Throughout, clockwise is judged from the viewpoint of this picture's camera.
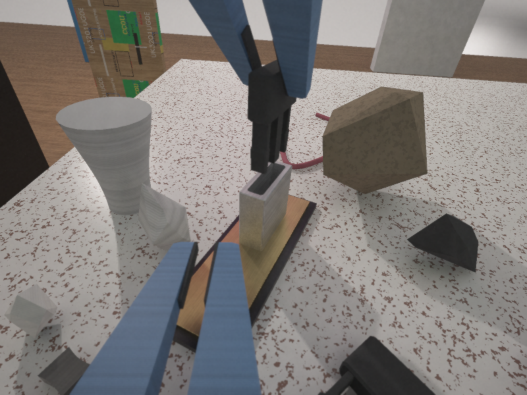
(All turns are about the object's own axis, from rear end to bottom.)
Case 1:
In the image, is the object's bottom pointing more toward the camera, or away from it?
away
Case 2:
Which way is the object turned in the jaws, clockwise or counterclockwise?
counterclockwise
